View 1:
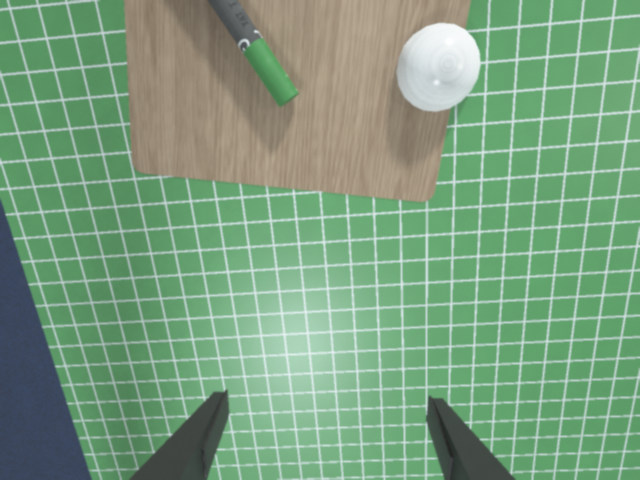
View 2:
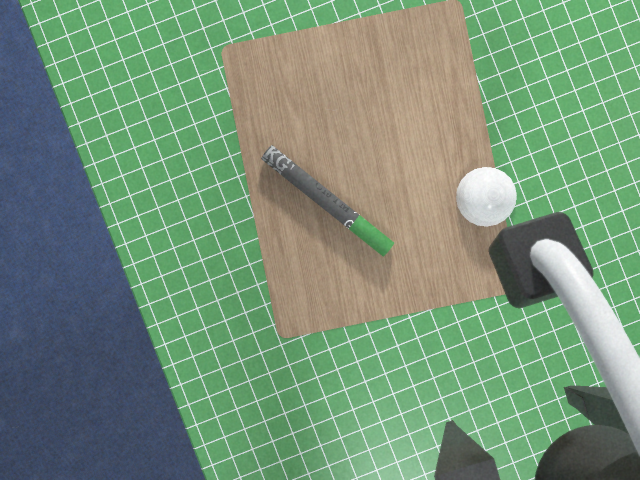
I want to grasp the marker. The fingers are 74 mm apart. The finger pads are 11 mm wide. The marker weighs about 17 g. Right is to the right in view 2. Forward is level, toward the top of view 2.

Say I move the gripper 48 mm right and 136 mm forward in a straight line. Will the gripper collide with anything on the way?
No.
